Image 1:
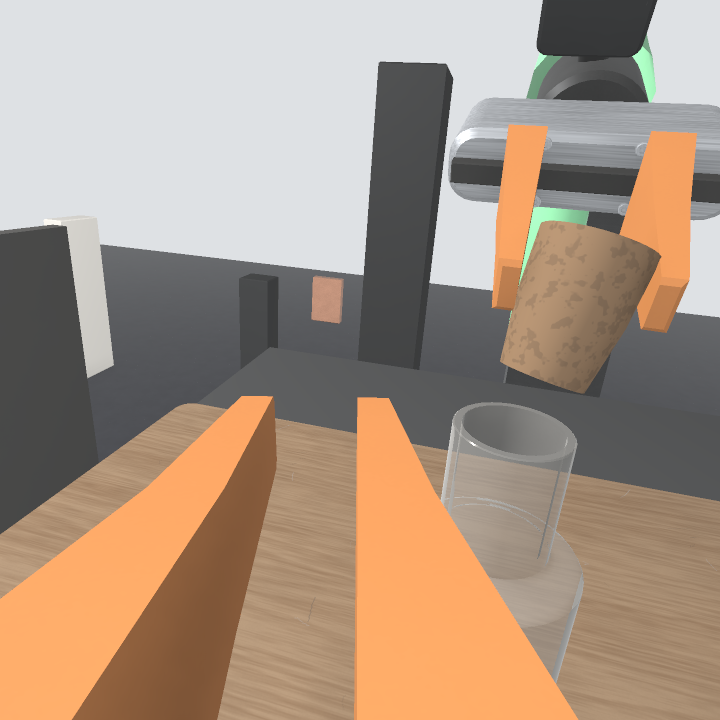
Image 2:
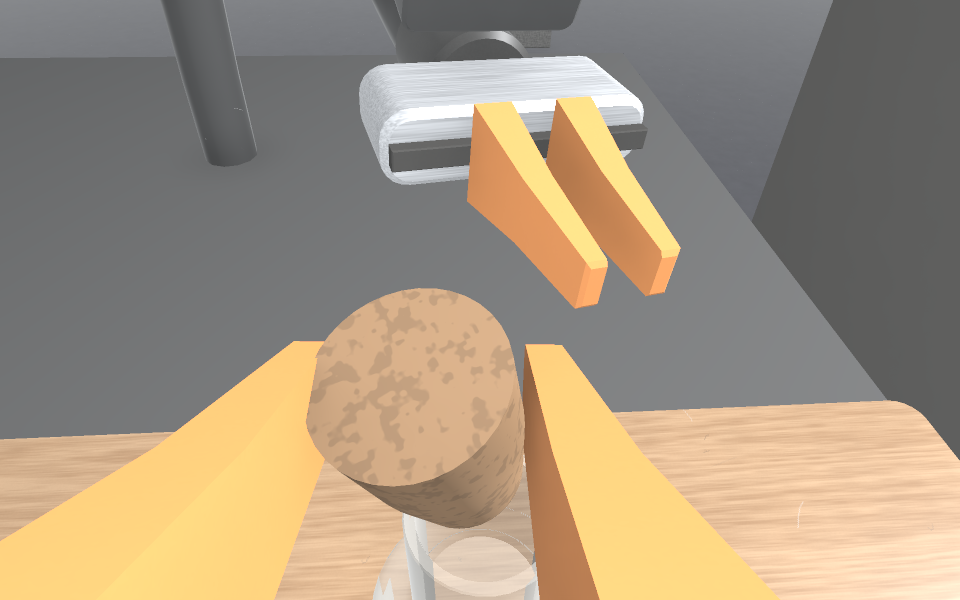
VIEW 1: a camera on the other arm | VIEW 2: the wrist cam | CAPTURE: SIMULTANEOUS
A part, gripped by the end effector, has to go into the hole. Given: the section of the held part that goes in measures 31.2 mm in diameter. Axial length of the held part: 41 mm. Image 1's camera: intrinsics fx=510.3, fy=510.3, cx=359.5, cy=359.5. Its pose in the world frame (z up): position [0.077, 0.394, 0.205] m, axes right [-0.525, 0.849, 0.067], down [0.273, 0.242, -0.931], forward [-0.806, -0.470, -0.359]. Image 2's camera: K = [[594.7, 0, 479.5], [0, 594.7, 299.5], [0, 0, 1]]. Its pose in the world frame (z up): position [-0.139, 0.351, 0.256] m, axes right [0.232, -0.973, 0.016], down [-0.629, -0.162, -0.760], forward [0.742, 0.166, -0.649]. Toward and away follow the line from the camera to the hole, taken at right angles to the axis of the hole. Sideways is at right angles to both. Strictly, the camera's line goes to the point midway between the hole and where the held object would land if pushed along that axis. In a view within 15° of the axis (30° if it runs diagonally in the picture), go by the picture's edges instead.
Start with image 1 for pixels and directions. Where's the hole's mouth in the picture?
(513, 428)
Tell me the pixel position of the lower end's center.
(541, 376)
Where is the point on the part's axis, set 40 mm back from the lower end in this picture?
(596, 245)
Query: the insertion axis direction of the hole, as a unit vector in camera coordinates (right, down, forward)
[-0.07, 0.93, 0.36]
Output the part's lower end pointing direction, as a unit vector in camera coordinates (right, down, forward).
[-0.33, 0.93, 0.16]
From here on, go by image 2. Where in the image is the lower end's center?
(463, 465)
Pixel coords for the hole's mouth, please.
(484, 512)
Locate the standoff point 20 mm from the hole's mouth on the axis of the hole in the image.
(486, 460)
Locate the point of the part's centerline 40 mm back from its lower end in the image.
(408, 380)
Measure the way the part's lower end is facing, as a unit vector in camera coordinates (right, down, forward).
[0.19, 0.55, 0.81]
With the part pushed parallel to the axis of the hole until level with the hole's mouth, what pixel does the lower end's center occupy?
(463, 512)
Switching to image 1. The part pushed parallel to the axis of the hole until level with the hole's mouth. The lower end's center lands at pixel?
(529, 431)
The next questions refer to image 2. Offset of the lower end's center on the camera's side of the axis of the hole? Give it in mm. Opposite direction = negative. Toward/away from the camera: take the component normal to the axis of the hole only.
0
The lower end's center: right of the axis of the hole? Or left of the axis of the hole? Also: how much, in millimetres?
left, 5 mm
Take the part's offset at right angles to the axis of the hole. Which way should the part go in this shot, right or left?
It should go right.
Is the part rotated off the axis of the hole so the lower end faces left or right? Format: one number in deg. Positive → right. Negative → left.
11
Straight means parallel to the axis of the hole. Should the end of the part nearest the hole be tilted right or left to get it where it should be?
left
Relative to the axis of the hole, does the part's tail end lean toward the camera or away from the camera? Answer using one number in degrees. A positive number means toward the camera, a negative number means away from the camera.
15
